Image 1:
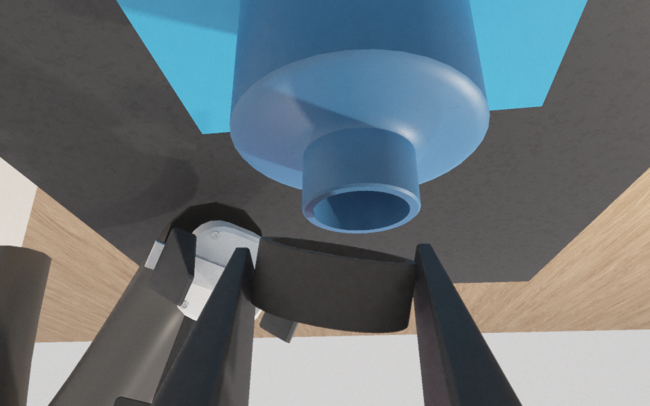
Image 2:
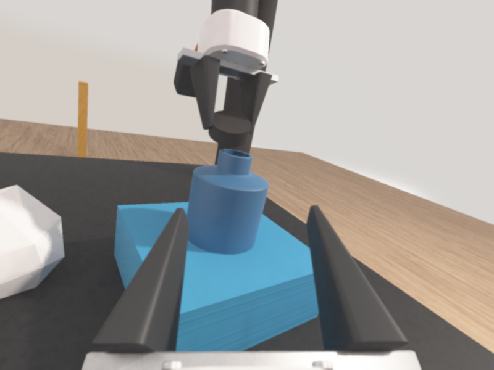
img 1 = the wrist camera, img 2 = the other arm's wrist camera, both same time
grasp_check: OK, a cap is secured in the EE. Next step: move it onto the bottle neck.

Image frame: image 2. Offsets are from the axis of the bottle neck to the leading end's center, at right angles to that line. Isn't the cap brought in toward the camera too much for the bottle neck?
No
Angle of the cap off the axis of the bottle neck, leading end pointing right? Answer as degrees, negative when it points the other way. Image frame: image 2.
-2
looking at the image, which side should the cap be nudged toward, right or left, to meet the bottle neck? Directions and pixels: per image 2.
right
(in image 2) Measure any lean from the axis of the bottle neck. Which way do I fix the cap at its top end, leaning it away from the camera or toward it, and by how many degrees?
Away from the camera, 26°
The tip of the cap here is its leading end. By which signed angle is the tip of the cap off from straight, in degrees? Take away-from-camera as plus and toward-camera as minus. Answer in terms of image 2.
+26°
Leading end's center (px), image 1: (338, 249)
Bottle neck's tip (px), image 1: (361, 212)
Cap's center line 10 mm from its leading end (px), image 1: (331, 293)
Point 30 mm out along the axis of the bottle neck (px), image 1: (366, 330)
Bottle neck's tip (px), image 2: (236, 153)
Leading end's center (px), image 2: (228, 134)
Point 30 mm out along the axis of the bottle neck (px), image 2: (243, 119)
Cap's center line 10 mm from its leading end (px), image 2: (230, 125)
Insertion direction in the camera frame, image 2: [-0.20, 0.94, 0.29]
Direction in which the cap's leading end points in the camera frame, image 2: [-0.21, 0.70, 0.68]
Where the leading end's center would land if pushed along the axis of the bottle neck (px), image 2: (225, 149)
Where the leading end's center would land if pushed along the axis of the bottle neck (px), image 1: (337, 194)
